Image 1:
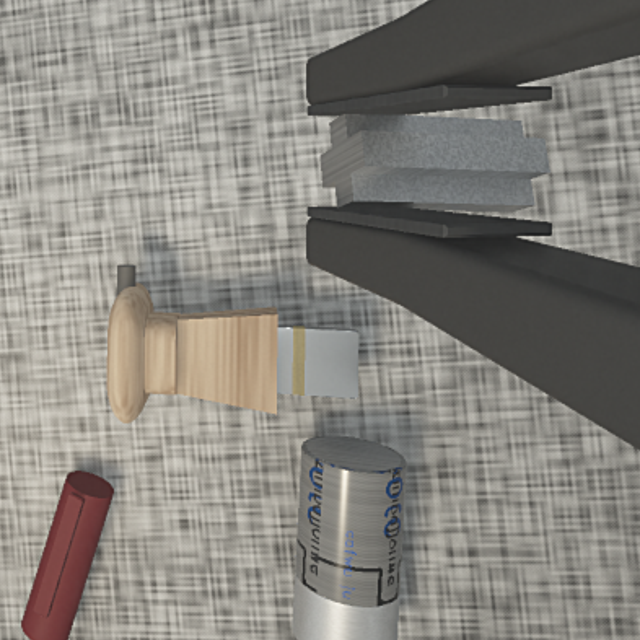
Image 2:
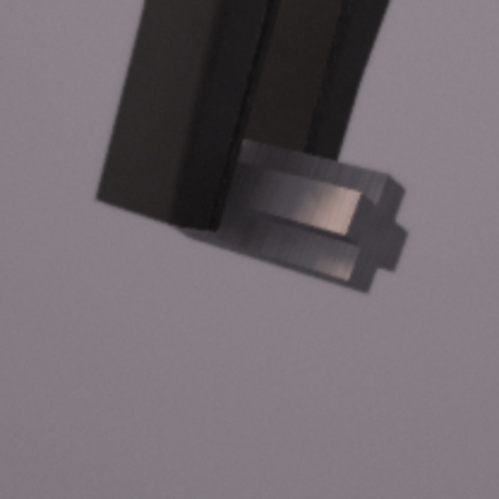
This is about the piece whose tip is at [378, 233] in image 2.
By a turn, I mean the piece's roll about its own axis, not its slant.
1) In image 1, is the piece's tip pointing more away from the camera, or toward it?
away

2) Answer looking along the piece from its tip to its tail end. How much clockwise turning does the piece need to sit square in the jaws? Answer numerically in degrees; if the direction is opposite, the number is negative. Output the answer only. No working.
-15.0

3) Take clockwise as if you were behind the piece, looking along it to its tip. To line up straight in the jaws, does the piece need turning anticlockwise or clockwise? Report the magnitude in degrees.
clockwise, 15.0°

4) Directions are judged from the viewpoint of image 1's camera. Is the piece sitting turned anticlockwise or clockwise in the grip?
anticlockwise

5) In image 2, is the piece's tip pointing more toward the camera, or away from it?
toward
